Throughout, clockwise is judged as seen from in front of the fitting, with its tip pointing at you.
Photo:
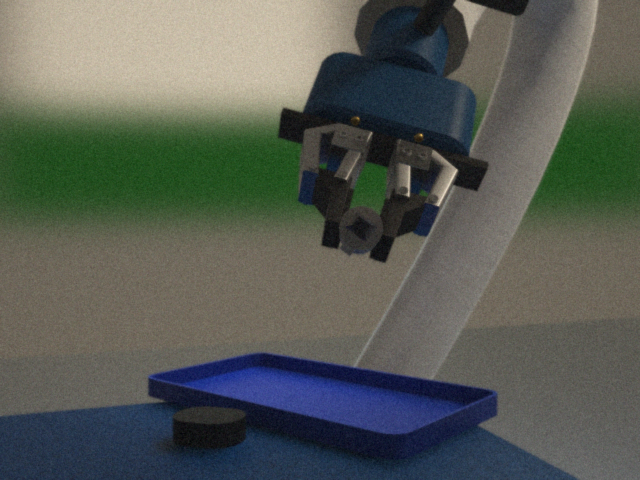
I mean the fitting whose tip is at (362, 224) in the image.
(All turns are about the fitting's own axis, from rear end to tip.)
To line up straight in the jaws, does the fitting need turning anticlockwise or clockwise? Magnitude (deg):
21° anticlockwise
